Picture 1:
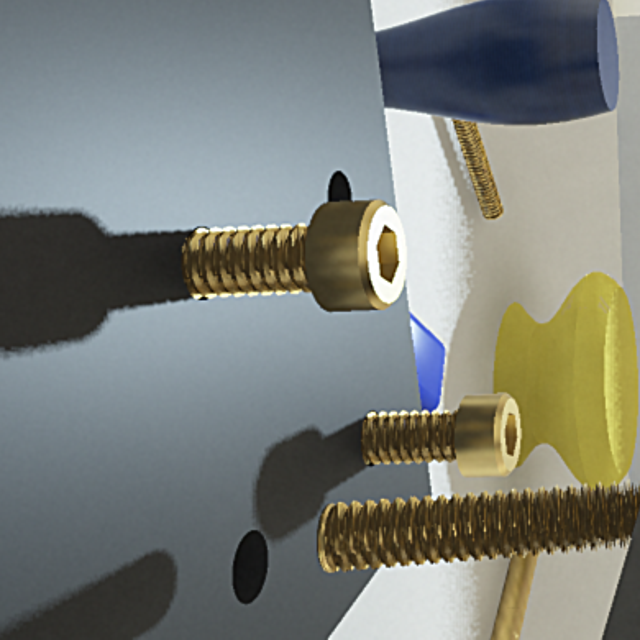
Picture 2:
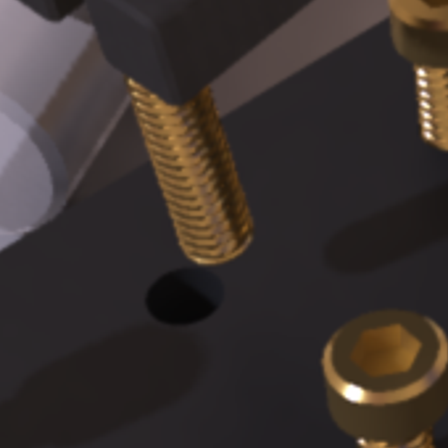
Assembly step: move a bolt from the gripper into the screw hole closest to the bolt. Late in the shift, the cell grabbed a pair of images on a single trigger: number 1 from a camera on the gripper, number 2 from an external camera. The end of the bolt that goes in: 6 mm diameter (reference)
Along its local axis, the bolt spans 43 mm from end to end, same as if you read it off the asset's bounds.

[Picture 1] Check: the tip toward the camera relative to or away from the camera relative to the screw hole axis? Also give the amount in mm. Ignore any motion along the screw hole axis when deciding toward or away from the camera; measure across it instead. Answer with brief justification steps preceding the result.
Picture 1: tip at [327, 537], screw hole at [250, 566]
Picture 2: tip at [218, 237], screw hole at [185, 296]
Let g be the gap along the axis, d the offset away from picture 1's camera, and s the offset downward in picture 1
s ≈ -2.3 mm
In picture 1 it looks 6.0 mm out along the axis: 0.88 g + 0.47 d + 0.01 s = 6.0
In picture 2 it looks 3.3 mm across the axis (right is positive): -1.0 d - 0.01 s = 3.3
Solving: g = 8.6 mm, d = -3.3 mm
Final answer: Toward, 3.3 mm
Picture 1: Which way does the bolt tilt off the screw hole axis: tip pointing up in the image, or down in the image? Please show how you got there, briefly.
Tip at [327, 537]
20 mm back along its center line: [555, 519]
If it were straight, that would be at [551, 533]
The difference has a component of 14.0 px up in the image
At about 12.14 px/mm, that's 14.0 / 12.14 = 1.2 mm
Its rear end leans asin(1.2 / 20) = 3° that way, so its tip points down in the image
Final answer: Down
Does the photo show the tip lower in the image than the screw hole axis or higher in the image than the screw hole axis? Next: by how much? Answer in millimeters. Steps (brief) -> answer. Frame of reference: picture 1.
Tip at [327, 537], screw hole at [250, 566]
Gap along the axis ≈ 8.5 mm
Pushed straight in, it lands at [234, 539]
Its miss has a component of 27.6 px up in the image
Scale that way ≈ 11.89 px/mm
Offset = 27.6 / 11.89 = 2.3 mm
Final answer: Higher, 2.3 mm
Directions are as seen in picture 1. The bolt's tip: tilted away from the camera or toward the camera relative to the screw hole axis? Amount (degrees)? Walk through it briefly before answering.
If it were straight, the bolt would be seen about 65° from end-on
It's seen about 71° from end-on
Its rear end leans 71 - 65 = 6° away from the camera, so its tip points toward the camera
Final answer: Toward, 6 deg
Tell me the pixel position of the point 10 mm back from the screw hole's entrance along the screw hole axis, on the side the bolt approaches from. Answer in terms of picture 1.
[356, 565]
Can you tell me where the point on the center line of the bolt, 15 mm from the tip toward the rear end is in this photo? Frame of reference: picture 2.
[179, 119]
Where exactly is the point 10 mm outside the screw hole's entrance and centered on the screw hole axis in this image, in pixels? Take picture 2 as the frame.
[171, 212]
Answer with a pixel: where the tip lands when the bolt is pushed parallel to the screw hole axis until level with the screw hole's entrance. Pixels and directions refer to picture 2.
[229, 308]
